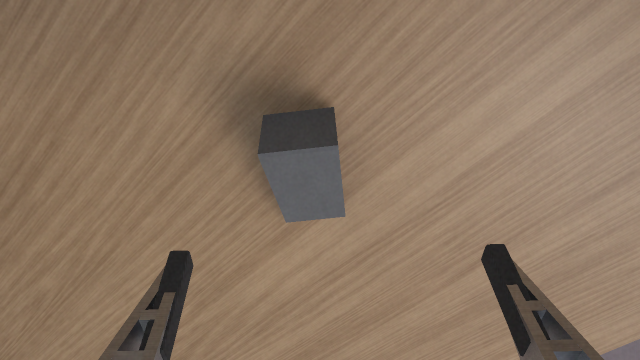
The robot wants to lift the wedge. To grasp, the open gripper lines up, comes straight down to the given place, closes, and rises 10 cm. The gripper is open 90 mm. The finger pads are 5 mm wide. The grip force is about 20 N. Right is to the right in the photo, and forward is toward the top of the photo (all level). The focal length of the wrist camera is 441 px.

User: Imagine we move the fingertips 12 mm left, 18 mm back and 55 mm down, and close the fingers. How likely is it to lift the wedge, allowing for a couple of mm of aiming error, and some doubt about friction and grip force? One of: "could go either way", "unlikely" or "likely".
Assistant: unlikely
